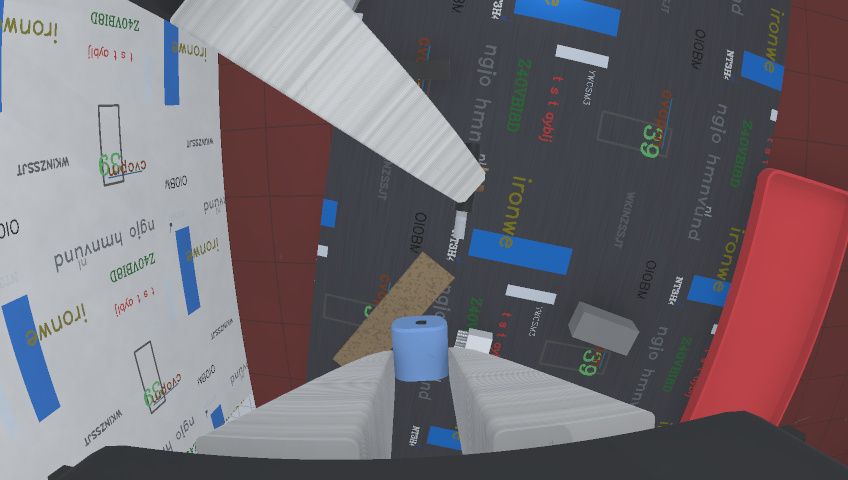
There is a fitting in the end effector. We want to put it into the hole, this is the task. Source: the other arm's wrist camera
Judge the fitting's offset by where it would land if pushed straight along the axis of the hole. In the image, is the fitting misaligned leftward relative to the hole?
No
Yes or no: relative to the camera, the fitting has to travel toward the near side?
No
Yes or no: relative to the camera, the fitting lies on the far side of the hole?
No
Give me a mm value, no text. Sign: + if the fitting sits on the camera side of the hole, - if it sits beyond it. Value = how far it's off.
3.8
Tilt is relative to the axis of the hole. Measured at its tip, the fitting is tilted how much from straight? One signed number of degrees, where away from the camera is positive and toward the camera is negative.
-4°
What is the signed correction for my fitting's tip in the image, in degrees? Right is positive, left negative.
10°
